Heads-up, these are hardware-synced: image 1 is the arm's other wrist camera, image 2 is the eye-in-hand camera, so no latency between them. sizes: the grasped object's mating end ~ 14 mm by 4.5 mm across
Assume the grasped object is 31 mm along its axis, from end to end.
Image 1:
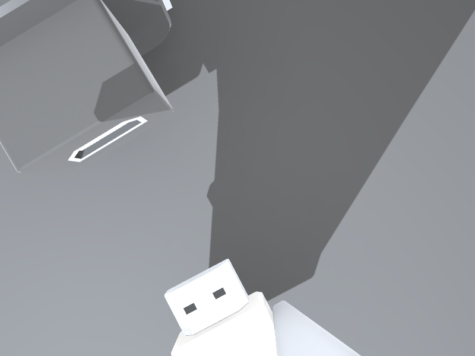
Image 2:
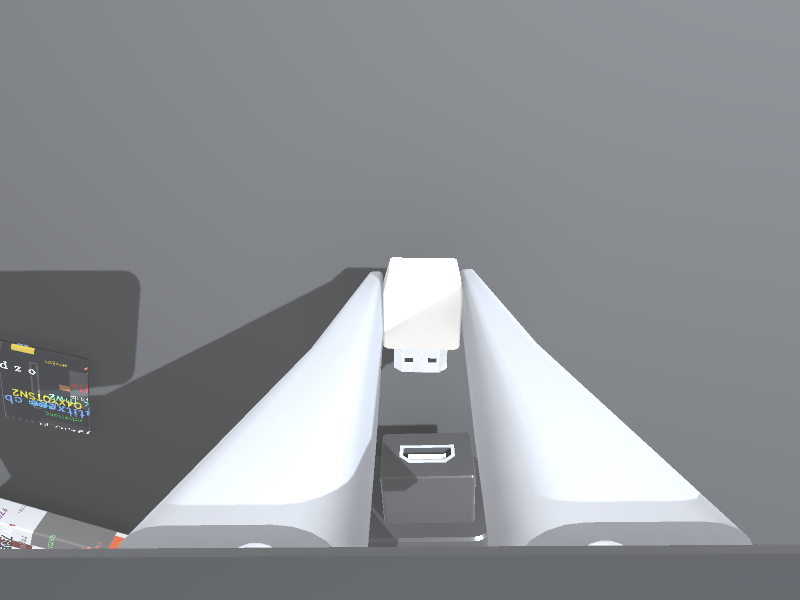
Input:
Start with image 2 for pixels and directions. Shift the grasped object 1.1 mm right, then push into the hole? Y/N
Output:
No. Swing the grasped object's rear end 3° left, pivoting on its tip. Then make that move, and guide it straight in.
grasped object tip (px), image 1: [195, 277]
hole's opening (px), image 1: [106, 139]
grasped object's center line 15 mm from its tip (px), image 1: [232, 346]
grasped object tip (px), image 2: [420, 367]
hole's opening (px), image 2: [427, 453]
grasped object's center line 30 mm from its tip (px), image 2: [423, 269]
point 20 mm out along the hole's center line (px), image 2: [425, 402]
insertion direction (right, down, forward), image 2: [0.05, 0.87, 0.50]
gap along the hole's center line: 32.2 mm
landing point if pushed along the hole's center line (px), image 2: [423, 453]
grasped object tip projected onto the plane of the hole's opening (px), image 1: [111, 136]
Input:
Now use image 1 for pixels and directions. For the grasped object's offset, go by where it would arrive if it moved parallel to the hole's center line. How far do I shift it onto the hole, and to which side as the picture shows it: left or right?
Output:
1.1 mm to the left
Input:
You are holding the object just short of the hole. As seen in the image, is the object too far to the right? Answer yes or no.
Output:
Yes
